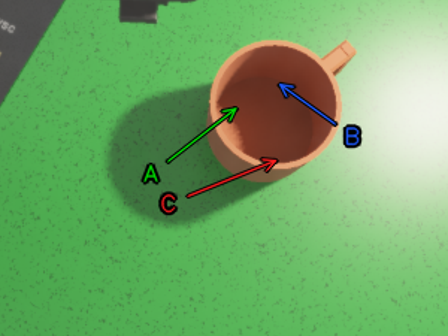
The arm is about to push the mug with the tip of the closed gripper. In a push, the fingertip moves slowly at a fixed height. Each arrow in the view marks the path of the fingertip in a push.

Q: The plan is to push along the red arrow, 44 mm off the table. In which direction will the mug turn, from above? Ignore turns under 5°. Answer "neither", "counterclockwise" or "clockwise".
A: counterclockwise

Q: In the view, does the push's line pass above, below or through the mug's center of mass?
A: Below it

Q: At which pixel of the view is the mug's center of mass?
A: [272, 113]

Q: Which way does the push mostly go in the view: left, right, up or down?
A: right

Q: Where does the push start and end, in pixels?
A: From [188, 196] to [275, 160]
